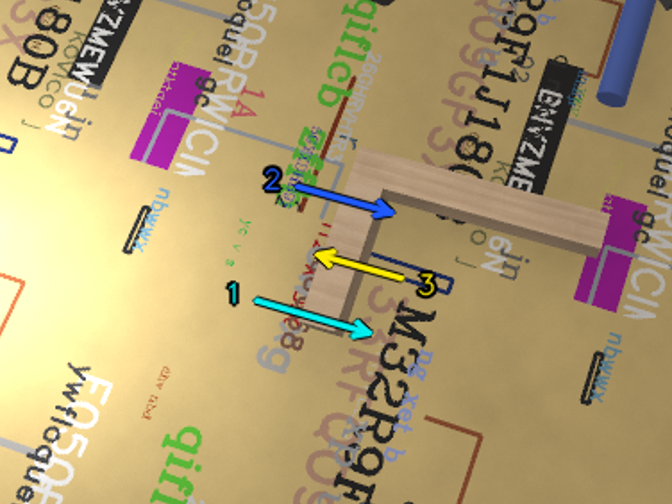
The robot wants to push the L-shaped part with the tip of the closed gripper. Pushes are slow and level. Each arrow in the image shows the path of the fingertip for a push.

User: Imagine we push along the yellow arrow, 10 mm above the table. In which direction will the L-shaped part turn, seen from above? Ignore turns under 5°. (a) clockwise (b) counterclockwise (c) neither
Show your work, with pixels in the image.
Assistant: The push goes from [401, 278] to [318, 254].
In the image, it goes mostly left.
The center of mass is at [430, 222].
The push's line passes below the center of mass.
Pushing left, below the center of mass, turns it clockwise.
Answer: a
